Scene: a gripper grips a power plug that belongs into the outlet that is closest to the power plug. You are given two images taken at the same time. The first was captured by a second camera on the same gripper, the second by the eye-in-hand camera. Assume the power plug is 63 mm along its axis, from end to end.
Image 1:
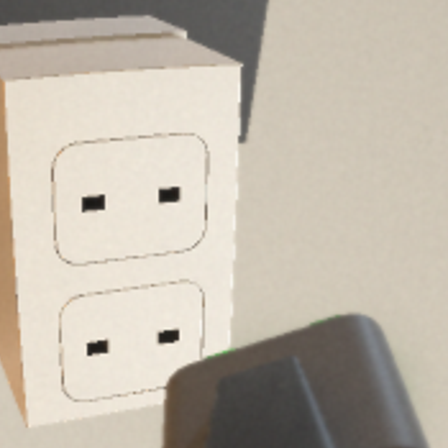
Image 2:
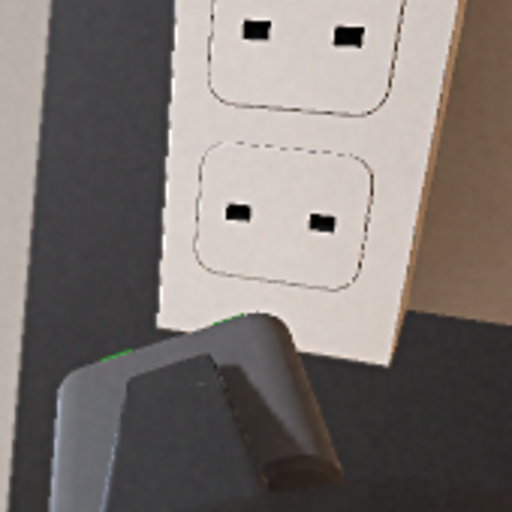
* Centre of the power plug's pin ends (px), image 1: (274, 343)
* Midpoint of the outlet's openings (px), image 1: (132, 199)
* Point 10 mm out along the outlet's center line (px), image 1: (143, 210)
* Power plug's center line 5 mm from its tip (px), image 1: (276, 354)
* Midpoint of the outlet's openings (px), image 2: (279, 217)
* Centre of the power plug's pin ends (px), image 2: (174, 344)
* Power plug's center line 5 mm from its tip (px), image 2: (175, 356)
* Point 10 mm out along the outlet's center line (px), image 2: (271, 229)
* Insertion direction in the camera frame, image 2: [0.37, -0.47, 0.80]
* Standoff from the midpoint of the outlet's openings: 89 mm
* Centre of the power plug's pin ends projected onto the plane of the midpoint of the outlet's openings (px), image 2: (272, 212)
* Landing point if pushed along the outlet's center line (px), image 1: (138, 201)
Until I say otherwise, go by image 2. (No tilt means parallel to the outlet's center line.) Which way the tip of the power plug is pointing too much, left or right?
It points too much to the left.
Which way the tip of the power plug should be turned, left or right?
It should be turned to the right.
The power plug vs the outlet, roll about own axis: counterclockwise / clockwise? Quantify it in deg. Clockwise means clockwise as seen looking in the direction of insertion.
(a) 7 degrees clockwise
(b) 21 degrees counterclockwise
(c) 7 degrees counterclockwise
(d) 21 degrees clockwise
b
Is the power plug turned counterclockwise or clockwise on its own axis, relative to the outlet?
Counterclockwise
